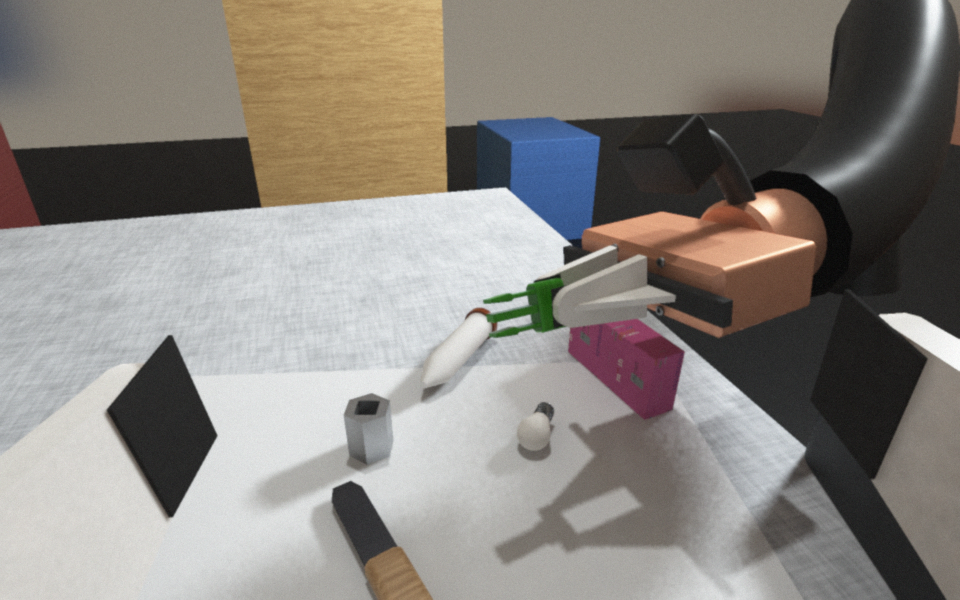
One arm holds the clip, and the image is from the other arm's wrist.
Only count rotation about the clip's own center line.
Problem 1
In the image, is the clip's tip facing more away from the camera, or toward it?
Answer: Toward
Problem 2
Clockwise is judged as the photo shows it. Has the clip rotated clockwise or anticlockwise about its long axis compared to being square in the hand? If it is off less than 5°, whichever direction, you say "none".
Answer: Anticlockwise
